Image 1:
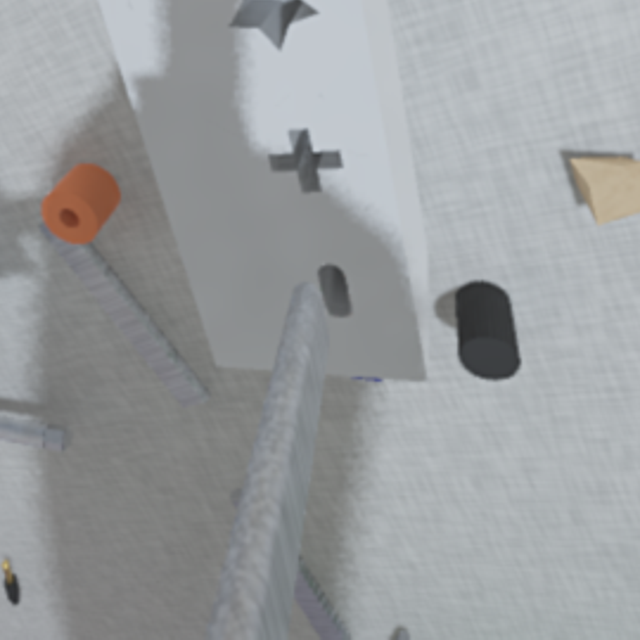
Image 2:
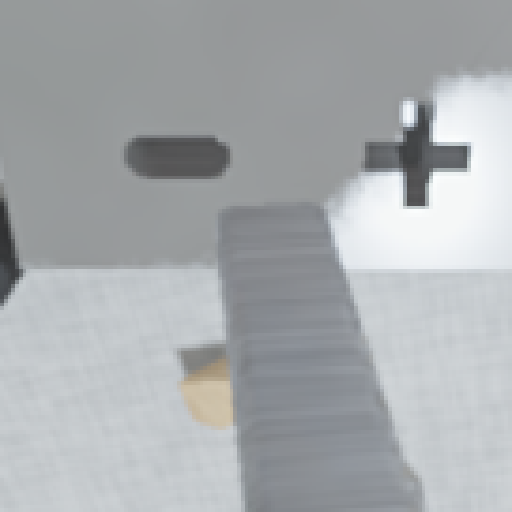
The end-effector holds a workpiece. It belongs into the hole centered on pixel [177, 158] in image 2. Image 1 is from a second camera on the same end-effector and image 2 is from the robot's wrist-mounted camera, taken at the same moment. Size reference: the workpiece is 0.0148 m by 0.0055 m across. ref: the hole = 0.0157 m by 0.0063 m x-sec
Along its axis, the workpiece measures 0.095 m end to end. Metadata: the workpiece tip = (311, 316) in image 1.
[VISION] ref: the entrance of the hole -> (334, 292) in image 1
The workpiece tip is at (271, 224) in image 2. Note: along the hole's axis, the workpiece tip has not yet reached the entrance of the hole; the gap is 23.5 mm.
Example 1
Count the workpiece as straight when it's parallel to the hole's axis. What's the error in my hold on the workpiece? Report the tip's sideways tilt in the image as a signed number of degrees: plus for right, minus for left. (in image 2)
-9°
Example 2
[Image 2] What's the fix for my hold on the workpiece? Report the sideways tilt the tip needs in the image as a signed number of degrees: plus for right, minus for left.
9°
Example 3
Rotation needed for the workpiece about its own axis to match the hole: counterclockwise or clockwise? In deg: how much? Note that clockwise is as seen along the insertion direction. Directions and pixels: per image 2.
0°
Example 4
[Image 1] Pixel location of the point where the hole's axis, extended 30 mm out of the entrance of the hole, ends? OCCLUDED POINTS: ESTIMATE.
(315, 402)
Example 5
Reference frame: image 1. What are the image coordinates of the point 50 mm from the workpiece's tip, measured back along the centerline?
(258, 585)
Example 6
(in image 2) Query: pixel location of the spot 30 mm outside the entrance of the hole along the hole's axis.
(145, 234)
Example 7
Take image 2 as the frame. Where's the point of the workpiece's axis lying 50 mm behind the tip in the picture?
(321, 461)
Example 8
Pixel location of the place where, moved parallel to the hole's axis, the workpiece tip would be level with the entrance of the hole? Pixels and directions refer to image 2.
(279, 166)
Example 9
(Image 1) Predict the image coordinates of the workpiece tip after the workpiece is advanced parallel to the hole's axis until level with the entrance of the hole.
(327, 239)
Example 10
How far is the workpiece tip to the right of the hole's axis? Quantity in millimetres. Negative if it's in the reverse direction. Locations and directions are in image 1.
-3.8
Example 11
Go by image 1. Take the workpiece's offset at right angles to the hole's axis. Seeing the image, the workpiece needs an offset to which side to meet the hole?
The right
